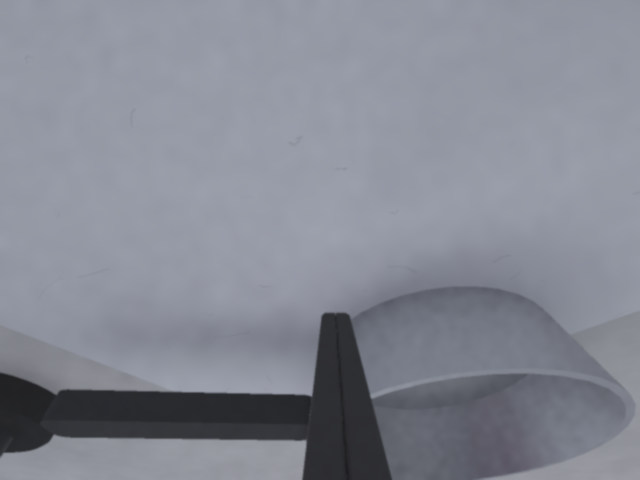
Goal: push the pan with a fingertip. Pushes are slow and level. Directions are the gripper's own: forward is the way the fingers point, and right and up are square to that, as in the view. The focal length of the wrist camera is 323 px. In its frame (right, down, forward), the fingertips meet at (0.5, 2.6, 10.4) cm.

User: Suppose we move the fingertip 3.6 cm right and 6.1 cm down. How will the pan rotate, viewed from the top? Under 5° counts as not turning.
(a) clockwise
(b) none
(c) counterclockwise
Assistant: b
